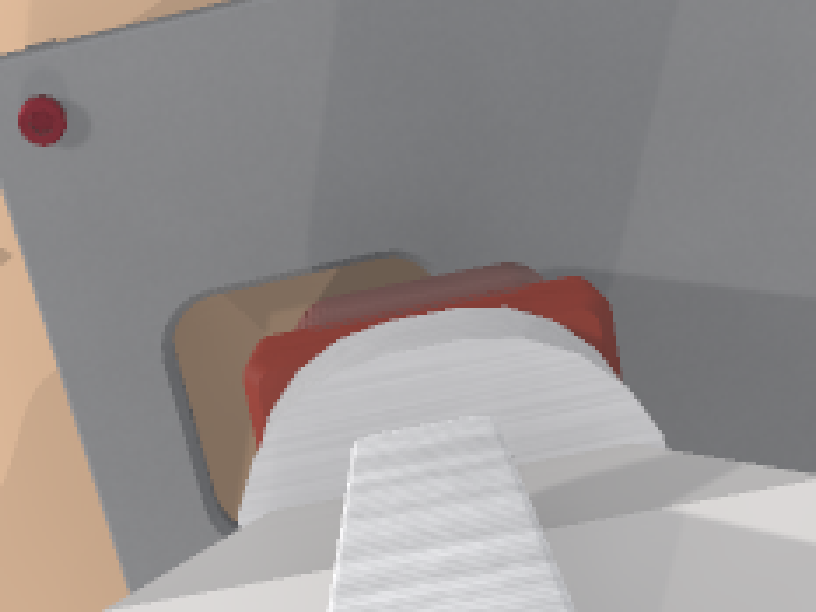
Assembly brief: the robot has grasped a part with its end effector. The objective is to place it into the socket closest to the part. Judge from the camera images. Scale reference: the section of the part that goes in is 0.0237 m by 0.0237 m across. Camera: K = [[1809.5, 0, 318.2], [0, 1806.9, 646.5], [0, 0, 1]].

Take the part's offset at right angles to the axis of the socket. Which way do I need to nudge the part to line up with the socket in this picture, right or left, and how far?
Left, 10 mm
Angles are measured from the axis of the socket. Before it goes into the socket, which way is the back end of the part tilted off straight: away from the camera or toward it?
The back end is tilted 14° toward the camera.
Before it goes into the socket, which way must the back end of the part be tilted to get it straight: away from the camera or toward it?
The back end must be tilted 14° away from the camera.
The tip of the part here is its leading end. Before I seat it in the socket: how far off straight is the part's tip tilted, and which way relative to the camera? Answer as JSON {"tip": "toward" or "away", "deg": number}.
{"tip": "away", "deg": 14}
